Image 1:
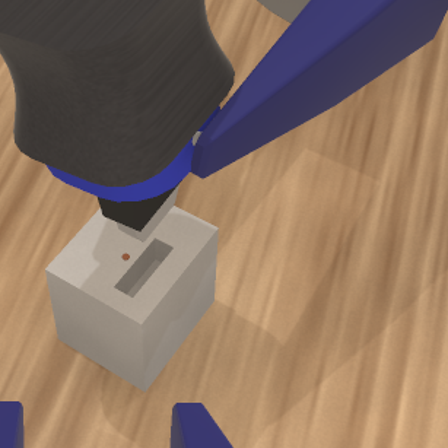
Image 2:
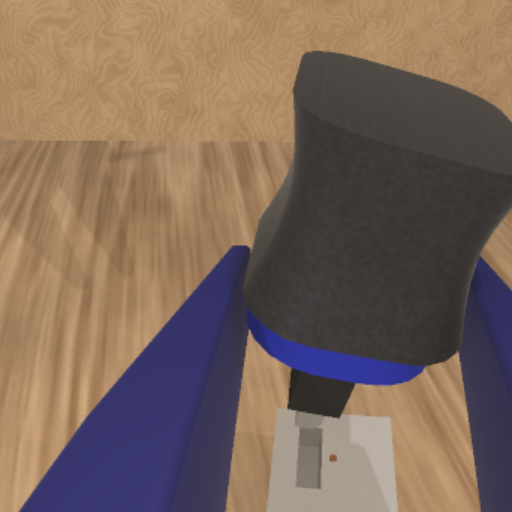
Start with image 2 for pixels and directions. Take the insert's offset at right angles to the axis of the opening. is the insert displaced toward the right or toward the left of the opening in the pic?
toward the left

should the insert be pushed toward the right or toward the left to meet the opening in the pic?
toward the right

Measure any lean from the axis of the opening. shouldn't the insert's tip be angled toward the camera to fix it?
no

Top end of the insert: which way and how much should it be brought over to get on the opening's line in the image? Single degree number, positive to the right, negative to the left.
-8°
